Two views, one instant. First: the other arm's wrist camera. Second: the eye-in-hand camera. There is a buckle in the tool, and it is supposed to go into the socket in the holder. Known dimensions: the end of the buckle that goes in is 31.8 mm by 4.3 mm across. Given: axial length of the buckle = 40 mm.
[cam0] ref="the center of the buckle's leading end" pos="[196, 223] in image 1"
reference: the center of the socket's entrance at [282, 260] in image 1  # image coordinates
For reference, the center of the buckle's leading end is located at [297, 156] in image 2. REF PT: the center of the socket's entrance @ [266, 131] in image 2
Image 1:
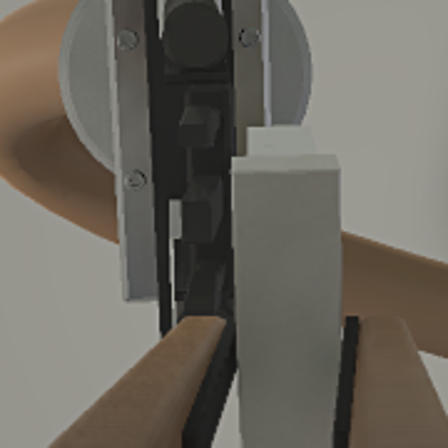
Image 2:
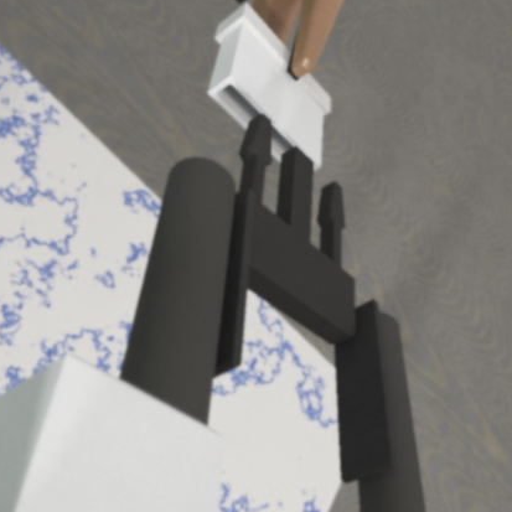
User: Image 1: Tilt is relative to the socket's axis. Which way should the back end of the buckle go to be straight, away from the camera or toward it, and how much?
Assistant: Toward the camera, 3.4 degrees.
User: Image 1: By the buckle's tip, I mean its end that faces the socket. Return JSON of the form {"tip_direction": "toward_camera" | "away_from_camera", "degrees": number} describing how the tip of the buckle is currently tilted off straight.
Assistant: {"tip_direction": "toward_camera", "degrees": 3.4}
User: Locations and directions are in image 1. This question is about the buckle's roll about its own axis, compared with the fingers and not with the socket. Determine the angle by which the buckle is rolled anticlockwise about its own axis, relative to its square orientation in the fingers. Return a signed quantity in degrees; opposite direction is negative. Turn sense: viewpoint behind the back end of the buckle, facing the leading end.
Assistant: -0.1
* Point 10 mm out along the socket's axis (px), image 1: [280, 239]
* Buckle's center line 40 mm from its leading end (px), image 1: [216, 180]
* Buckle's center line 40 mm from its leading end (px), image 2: [287, 304]
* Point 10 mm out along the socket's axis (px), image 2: [263, 156]
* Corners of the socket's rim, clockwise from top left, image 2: [215, 93], [230, 83], [313, 166], [299, 174]
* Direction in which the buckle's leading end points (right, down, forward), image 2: [0.04, -0.79, 0.62]
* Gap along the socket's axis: 19.4 mm
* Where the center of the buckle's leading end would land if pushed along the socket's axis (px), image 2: [302, 107]
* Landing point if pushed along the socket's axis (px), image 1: [189, 261]
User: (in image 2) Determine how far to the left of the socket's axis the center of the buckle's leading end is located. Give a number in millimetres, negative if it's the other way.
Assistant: -8.1
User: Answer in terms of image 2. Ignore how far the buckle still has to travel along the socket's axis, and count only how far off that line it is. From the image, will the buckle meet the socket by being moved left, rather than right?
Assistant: Yes
